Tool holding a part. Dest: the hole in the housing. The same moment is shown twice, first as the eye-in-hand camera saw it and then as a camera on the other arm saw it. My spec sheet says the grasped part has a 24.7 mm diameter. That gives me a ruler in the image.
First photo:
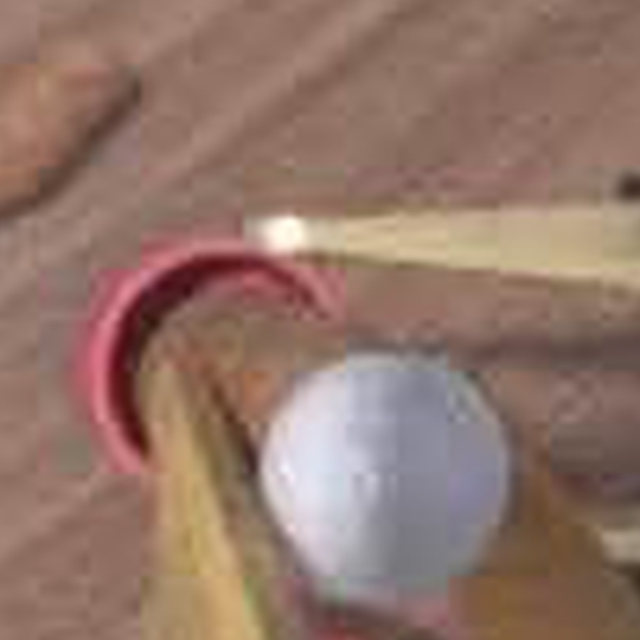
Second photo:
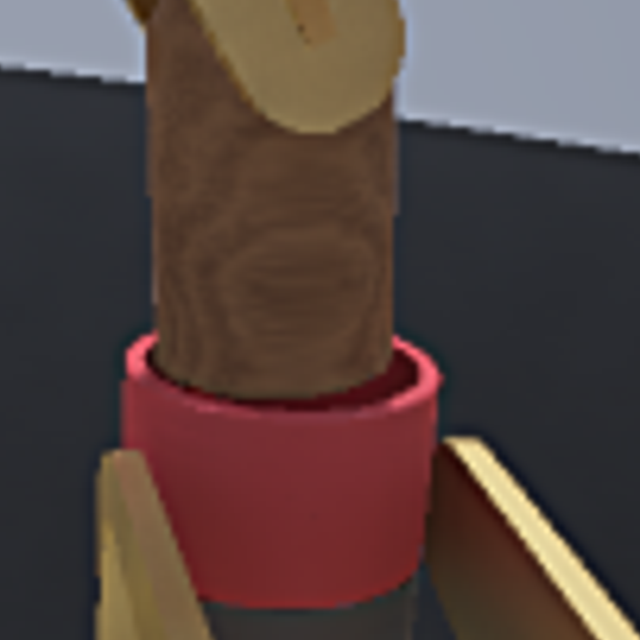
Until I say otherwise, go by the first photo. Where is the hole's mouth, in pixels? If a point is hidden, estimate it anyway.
[225, 373]
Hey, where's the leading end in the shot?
[237, 386]
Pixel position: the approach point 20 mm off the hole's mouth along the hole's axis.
[262, 384]
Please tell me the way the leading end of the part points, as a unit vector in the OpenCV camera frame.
[-0.05, 0.01, 1.00]
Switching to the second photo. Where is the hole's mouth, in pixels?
[283, 362]
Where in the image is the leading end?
[273, 357]
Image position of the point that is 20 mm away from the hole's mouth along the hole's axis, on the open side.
[294, 175]
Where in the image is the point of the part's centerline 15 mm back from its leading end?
[272, 218]
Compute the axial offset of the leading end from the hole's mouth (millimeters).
1
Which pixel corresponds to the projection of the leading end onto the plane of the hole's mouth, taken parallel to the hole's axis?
[273, 366]
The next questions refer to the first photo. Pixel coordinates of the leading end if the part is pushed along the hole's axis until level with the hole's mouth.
[235, 386]
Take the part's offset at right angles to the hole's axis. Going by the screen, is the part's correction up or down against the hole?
The correction is up on the screen.
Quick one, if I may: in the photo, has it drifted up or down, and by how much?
Down, 2 mm
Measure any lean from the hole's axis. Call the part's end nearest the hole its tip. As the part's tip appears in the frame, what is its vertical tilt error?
Tip tilted up
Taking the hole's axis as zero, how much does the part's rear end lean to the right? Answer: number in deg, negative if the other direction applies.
1
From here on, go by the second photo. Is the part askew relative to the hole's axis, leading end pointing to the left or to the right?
Right
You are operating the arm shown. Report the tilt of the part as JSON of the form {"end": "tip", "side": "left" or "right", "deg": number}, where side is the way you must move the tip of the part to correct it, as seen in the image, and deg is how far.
{"end": "tip", "side": "left", "deg": 3}
